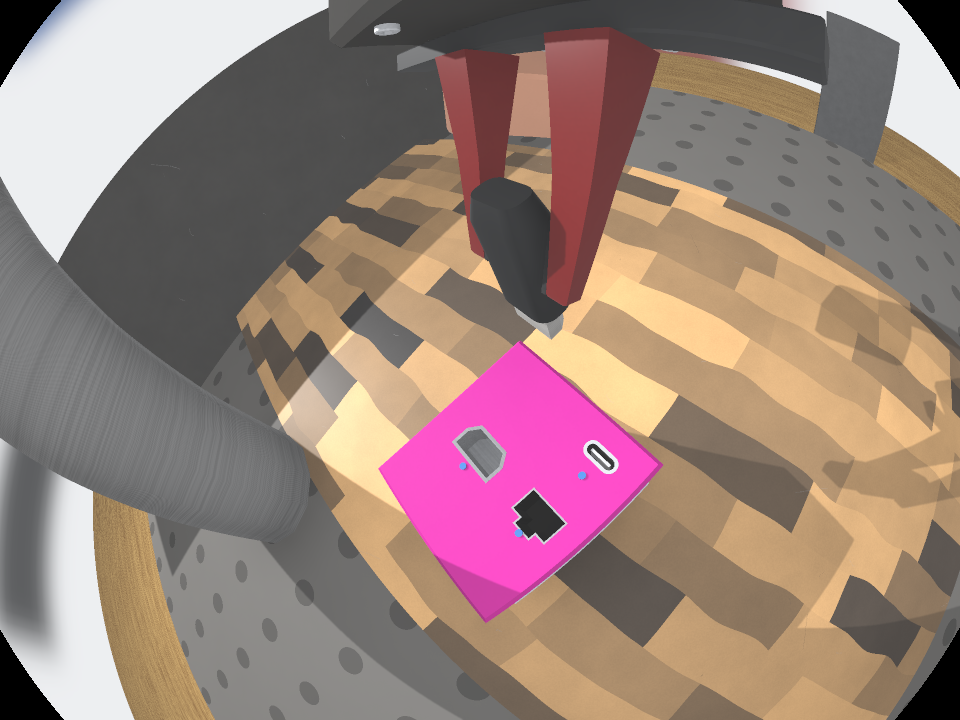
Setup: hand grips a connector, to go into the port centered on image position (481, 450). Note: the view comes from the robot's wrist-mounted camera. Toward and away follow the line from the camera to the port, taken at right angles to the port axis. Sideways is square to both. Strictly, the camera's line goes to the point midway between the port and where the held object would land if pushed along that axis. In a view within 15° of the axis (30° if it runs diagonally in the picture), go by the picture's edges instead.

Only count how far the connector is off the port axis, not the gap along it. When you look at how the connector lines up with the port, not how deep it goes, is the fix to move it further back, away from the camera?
No
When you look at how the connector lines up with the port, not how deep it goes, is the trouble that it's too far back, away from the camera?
Yes
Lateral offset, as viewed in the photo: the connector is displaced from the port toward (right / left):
Right
